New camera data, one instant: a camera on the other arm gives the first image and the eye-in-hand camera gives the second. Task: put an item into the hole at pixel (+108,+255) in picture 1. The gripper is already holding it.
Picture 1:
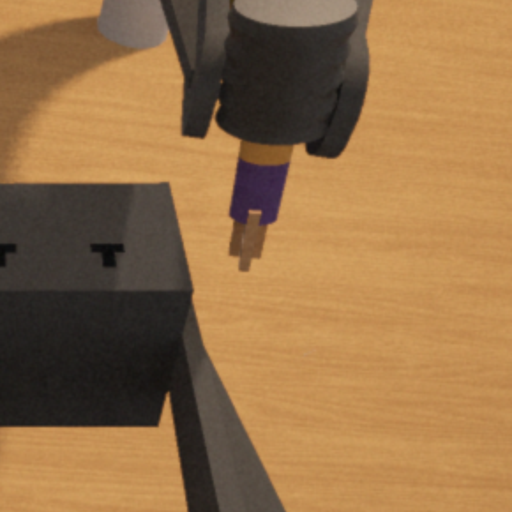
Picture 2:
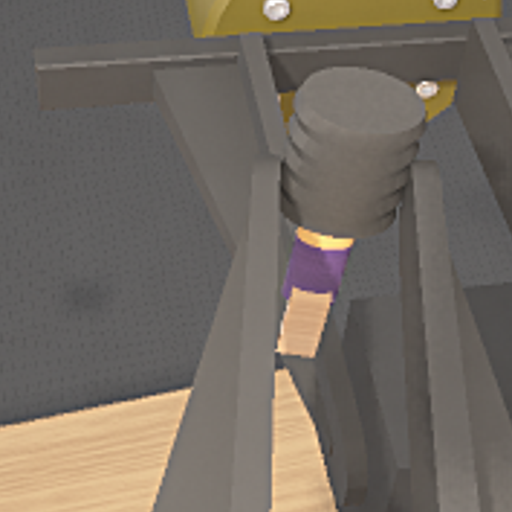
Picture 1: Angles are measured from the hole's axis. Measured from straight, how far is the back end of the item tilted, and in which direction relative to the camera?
2°, toward the camera
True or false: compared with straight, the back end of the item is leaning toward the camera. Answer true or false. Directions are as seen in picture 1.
true
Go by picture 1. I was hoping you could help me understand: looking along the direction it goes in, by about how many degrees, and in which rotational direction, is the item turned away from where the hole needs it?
14° clockwise
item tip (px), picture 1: (244, 261)
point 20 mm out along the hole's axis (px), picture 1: (120, 161)
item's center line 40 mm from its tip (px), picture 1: (286, 44)
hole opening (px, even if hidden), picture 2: (453, 335)
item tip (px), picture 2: (296, 340)
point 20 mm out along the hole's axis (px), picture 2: (481, 244)
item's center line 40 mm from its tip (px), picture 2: (354, 134)
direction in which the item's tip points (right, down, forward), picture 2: [-0.15, 0.69, 0.71]
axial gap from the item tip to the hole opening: 0.3 mm
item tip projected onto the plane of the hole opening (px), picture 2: (295, 341)
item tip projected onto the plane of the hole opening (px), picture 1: (243, 262)
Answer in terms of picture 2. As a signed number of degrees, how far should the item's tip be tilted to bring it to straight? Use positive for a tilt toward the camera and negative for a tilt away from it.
-2°
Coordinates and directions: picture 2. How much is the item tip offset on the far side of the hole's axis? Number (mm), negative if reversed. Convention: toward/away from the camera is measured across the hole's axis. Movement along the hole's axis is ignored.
-7.4
